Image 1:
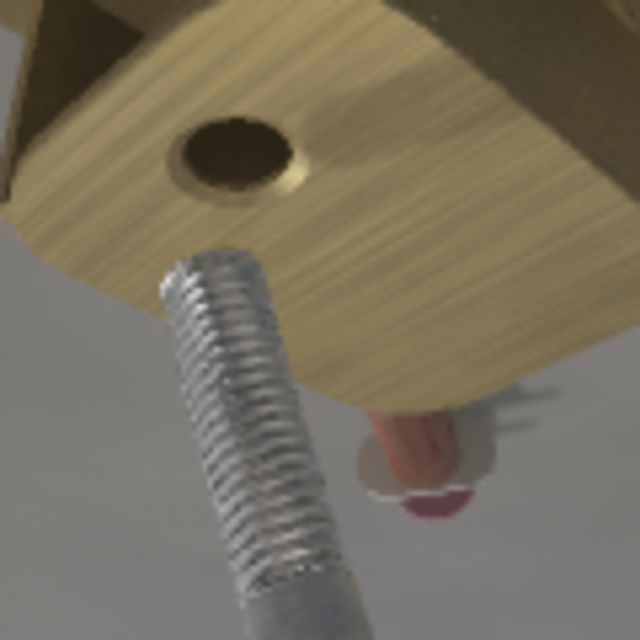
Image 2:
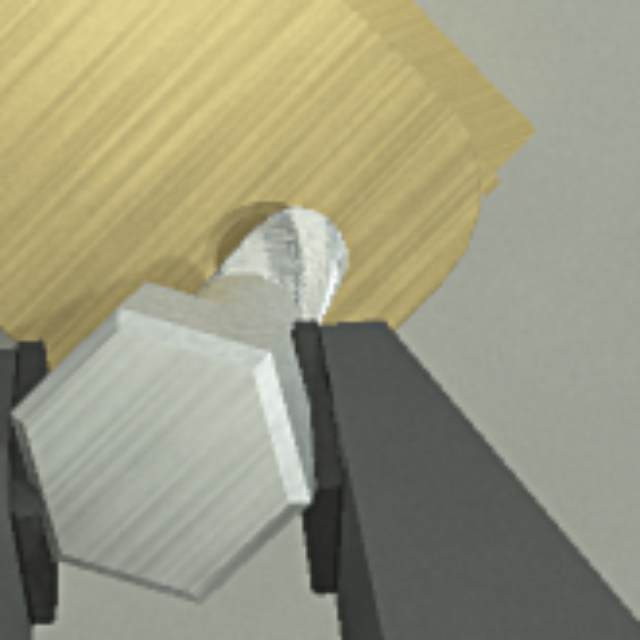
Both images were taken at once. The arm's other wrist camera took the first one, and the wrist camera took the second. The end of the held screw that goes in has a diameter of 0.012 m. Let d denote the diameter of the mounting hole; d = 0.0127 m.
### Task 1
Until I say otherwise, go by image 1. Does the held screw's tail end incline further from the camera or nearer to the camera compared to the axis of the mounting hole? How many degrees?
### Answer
2° further

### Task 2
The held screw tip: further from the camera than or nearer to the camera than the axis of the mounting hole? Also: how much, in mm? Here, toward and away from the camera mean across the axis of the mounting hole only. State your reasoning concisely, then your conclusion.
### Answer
Image 1: tip at (211, 277), mounting hole at (237, 163)
Image 2: tip at (298, 255), mounting hole at (265, 263)
Let g be the gap along the axis, d the offset away from image 1's camera, and s the offset to the right in image 1
s ≈ -2.4 mm
In image 1 it looks 12.7 mm out along the axis: 0.75 g + 0.66 d + 0.01 s = 12.7
In image 2 it looks 0.3 mm out along the axis: 0.27 g - 0.89 d - 0.37 s = 0.3
Solving: g = 12.9 mm, d = 4.6 mm
So: 4.6 mm further

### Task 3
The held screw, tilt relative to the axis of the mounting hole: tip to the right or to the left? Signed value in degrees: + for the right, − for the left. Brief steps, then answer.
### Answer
Tip at (211, 277)
30 mm back along its center line: (277, 522)
If it were straight, that would be at (206, 525)
The difference has a component of 71.7 px to the right
At about 9.93 px/mm, that's 71.7 / 9.93 = 7.2 mm
Its tail end leans asin(7.2 / 30) = 14° that way, so its tip points to the left
So: -14
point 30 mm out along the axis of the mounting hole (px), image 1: (230, 390)
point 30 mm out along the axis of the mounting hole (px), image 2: (289, 335)
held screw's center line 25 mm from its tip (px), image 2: (265, 302)
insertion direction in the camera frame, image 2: [-0.16, -0.18, 0.97]
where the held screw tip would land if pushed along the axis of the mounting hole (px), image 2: (287, 229)
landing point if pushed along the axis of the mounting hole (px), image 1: (215, 188)
